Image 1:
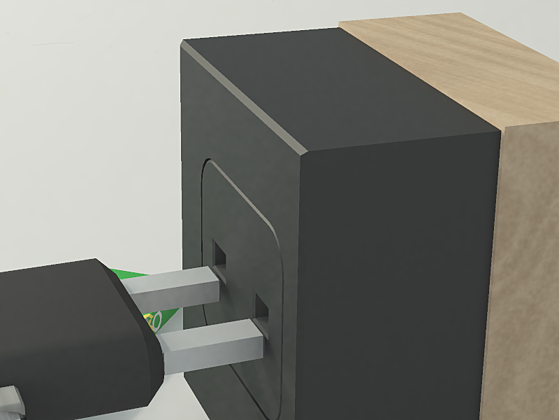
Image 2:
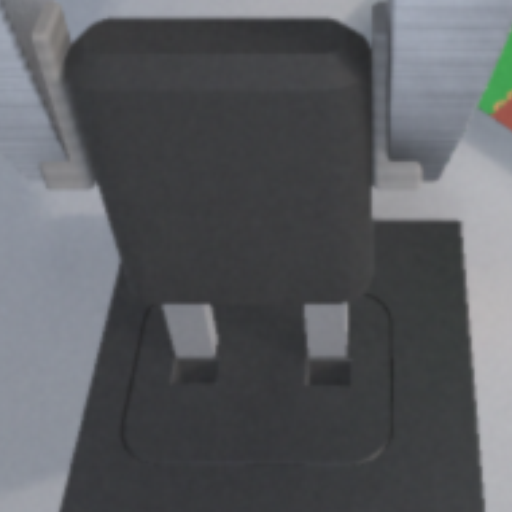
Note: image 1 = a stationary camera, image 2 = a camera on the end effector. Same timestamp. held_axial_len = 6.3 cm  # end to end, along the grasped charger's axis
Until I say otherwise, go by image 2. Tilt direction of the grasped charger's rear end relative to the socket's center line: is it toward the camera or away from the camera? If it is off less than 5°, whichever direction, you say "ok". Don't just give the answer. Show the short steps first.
If it were straight, the grasped charger would be seen about 36° from end-on
It's seen about 37° from end-on
Its rear end leans 37 - 36 = 1° away from the camera, so its leading end points toward the camera
Answer: ok
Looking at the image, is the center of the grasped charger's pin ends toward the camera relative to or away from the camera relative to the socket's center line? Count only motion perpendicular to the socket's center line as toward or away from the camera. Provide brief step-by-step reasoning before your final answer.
Image 2: leading end at [262, 349], socket at [262, 371]
Image 1: leading end at [236, 309], socket at [238, 286]
Let g be the gap along the axis, d the offset away from image 2's camera, and s the offset to the right in image 2
s ≈ 0.5 mm
In image 2 it looks 3.5 mm out along the axis: 0.57 g + 0.82 d = 3.5
In image 1 it looks 0.8 mm out along the axis: 0.96 g + 0.08 d + 0.27 s = 0.8
Solving: g = 0.4 mm, d = 4.0 mm
Answer: Away
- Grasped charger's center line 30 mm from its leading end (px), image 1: [60, 338]
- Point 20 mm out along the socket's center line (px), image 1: [121, 302]
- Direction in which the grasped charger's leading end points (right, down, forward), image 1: [0.94, -0.13, 0.33]
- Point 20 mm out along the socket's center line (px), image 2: [252, 295]
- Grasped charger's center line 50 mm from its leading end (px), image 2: [228, 118]
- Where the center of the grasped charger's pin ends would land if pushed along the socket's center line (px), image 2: [263, 351]
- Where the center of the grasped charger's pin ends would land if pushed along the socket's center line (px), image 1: [239, 308]
